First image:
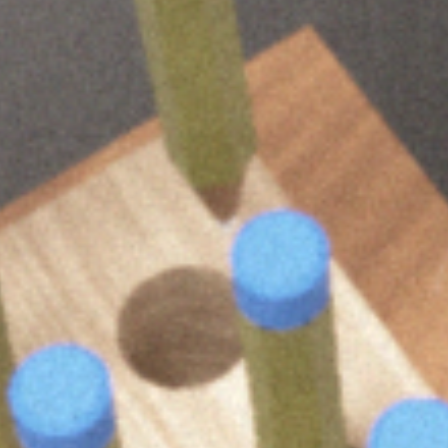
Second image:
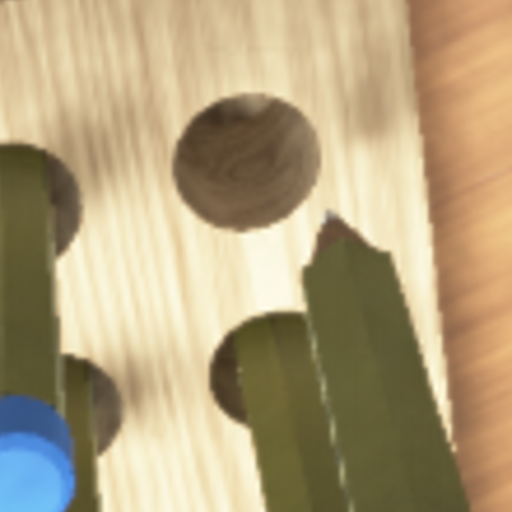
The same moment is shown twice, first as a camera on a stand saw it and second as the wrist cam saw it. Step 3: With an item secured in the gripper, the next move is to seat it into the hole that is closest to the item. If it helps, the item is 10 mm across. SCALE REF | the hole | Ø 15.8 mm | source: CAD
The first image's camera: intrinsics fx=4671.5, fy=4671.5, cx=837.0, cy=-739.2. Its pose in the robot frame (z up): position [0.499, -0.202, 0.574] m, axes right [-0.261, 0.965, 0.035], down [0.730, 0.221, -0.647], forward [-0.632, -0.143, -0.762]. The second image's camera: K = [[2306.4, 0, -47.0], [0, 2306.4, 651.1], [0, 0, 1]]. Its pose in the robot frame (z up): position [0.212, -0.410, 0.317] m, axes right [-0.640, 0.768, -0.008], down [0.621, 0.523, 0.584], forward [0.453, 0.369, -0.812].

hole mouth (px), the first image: [184, 327]
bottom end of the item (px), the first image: [228, 231]
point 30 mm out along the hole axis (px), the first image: [165, 197]
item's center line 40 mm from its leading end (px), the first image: [191, 37]
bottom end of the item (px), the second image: [329, 213]
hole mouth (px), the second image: [246, 163]
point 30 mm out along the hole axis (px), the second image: [276, 293]
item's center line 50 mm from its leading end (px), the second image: [392, 453]
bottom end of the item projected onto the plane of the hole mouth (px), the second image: [311, 151]
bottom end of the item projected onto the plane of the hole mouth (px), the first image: [236, 295]
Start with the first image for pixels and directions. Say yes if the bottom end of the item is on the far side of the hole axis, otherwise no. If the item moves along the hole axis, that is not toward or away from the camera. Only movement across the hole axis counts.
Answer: yes
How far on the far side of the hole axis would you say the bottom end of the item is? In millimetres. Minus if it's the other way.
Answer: 3
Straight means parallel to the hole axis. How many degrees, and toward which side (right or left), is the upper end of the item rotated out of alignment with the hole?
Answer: 1.8° to the left
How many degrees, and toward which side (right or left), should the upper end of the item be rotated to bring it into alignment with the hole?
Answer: 1.8° to the right
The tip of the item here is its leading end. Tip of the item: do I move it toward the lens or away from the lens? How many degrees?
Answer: Away from the lens, 1.7°
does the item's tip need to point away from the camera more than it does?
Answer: yes
